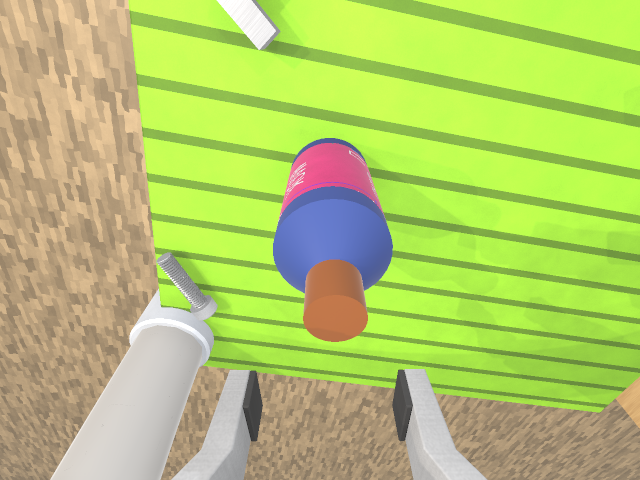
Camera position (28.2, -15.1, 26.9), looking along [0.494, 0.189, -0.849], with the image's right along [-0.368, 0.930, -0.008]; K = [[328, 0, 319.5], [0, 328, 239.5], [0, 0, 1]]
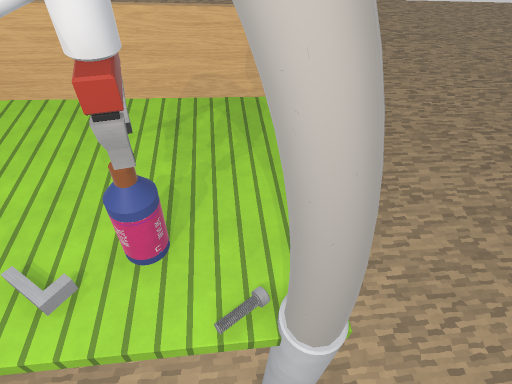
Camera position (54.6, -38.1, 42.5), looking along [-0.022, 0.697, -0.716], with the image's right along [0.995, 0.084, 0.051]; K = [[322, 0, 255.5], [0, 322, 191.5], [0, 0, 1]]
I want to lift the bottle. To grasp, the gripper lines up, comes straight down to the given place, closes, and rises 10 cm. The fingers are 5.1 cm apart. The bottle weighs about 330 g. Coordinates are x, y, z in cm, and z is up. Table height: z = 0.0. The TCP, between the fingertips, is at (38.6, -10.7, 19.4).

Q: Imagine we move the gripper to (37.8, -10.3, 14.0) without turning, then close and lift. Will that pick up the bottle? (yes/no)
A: yes

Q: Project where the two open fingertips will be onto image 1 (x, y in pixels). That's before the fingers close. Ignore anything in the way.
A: (289, 285) and (390, 284)

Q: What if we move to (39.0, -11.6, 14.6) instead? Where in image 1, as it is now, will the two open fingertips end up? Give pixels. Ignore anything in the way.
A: (257, 301) and (358, 300)

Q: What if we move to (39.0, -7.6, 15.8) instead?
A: (329, 341) and (432, 341)

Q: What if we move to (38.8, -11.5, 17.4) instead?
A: (248, 344) and (367, 344)

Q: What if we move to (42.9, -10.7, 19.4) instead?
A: (233, 442) and (348, 442)
